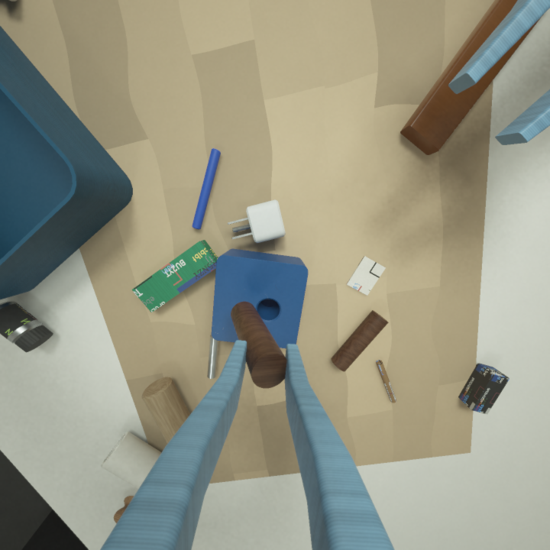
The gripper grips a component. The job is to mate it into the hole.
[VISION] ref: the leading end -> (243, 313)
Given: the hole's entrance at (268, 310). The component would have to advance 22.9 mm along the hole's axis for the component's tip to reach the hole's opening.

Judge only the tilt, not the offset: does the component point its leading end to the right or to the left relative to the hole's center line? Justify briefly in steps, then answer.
Leading end at (243, 313)
50 mm back along its center line: (261, 352)
If it were straight, that would be at (230, 352)
The difference has a component of 30.6 px to the right
At about 1.93 px/mm, that's 30.6 / 1.93 = 15.9 mm
Its rear end leans asin(15.9 / 50) = 19° that way, so its leading end points to the left
So: left

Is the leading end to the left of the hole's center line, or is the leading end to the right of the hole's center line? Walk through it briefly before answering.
Leading end at (243, 313), hole at (268, 310)
Gap along the axis ≈ 22.9 mm
Pushed straight in, it lands at (247, 302)
Its miss has a component of 22.5 px to the left
Scale that way ≈ 1.21 px/mm
Offset = 22.5 / 1.21 = 18.6 mm
So: left

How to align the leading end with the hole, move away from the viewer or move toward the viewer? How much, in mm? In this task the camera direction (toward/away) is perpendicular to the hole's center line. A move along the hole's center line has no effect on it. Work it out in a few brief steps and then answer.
Leading end at (243, 313), hole at (268, 310)
Gap along the axis ≈ 22.9 mm
Pushed straight in, it lands at (247, 302)
Its miss has a component of 4.1 px toward the viewer
Scale that way ≈ 1.14 px/mm
Offset = 4.1 / 1.14 = 3.6 mm
So: away, 3.6 mm

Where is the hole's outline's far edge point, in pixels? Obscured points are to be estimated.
(266, 320)

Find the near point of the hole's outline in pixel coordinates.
(270, 299)

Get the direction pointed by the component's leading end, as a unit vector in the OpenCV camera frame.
[-0.32, -0.26, 0.91]

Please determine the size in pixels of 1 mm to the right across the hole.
1.2

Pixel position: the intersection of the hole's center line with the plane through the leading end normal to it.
(267, 322)
